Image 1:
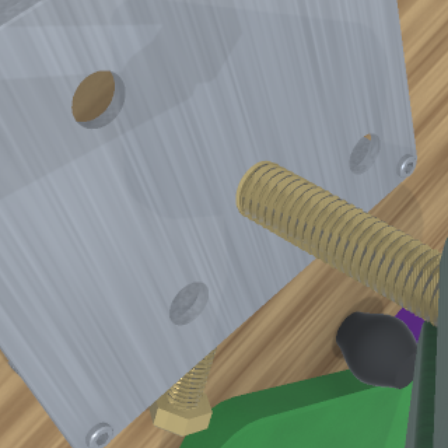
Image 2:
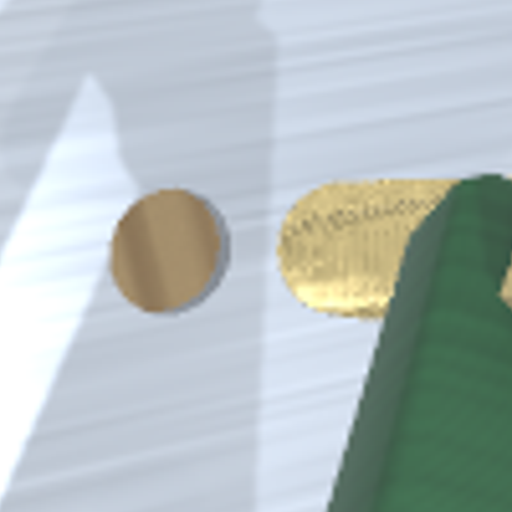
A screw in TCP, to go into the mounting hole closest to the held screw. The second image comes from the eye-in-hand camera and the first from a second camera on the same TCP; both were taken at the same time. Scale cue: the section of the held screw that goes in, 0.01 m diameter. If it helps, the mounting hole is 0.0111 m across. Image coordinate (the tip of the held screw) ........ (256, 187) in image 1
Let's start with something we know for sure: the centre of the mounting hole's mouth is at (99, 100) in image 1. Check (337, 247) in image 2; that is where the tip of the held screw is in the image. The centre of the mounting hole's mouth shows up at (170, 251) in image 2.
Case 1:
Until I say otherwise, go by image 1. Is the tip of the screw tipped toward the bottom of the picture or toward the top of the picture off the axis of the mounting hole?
down
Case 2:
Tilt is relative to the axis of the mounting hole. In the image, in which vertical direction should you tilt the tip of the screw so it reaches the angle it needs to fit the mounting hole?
Up
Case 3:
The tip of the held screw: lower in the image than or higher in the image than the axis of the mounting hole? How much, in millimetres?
1.9 mm higher
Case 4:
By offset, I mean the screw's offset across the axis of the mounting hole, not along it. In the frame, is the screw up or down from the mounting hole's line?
It's up from the line in the frame.
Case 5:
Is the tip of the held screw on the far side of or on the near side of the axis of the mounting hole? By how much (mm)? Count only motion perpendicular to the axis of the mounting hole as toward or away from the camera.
2.4 mm to the far side
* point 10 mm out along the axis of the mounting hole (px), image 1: (133, 122)
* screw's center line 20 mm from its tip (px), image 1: (350, 240)
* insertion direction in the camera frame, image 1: [-0.73, -0.46, 0.50]
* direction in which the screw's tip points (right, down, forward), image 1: [-0.77, -0.42, 0.48]
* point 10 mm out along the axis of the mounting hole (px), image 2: (206, 260)
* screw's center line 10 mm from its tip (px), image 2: (387, 250)
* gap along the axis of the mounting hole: 38.1 mm
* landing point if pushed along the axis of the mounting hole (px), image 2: (180, 217)
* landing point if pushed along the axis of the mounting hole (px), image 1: (113, 96)
